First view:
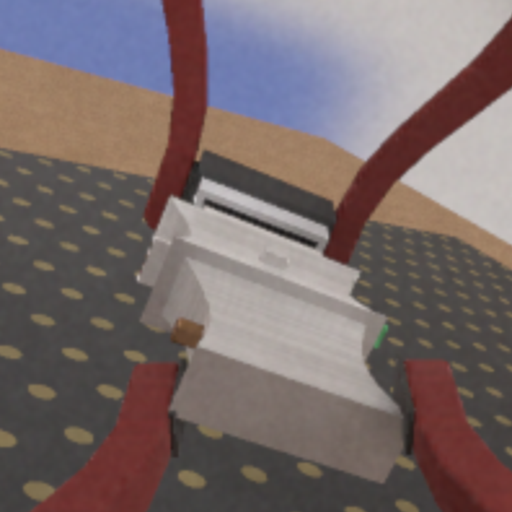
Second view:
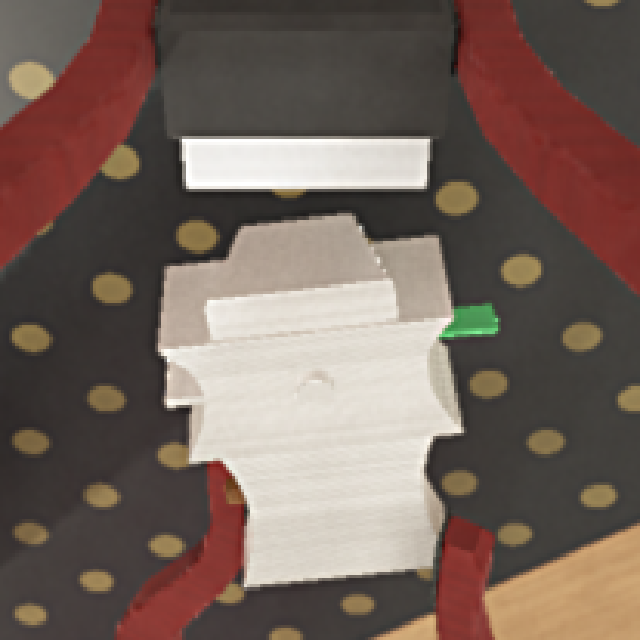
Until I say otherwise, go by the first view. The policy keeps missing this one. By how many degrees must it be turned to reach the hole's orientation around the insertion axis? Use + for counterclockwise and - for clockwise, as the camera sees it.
2°
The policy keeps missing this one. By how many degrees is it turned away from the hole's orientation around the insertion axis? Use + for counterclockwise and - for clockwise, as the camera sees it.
-2°
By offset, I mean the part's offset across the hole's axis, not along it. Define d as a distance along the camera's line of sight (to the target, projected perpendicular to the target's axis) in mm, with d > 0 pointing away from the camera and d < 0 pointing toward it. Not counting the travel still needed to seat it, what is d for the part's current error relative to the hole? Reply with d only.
-4
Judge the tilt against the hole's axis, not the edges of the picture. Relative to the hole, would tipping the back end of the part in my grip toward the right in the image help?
No
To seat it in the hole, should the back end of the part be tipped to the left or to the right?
left
